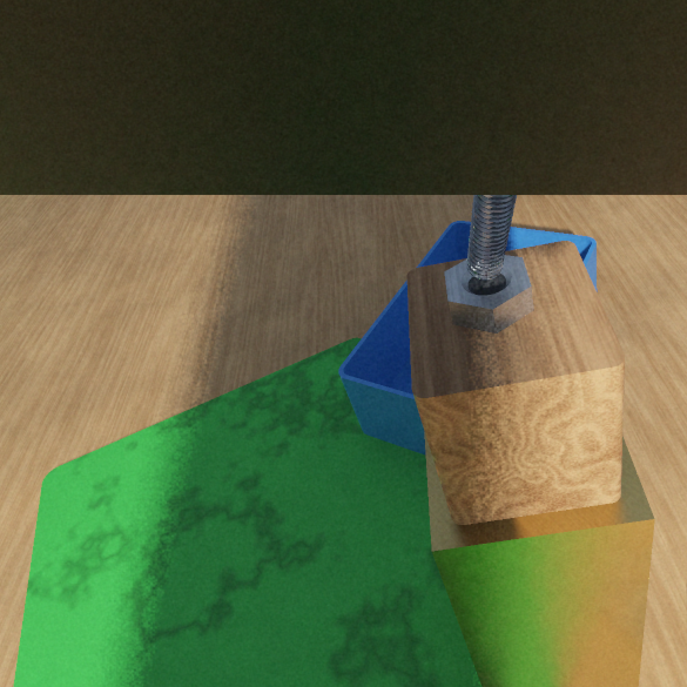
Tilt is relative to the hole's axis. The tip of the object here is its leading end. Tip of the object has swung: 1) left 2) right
1

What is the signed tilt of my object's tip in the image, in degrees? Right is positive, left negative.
-10°

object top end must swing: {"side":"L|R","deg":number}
{"side":"L","deg":10}

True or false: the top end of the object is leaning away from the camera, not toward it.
False
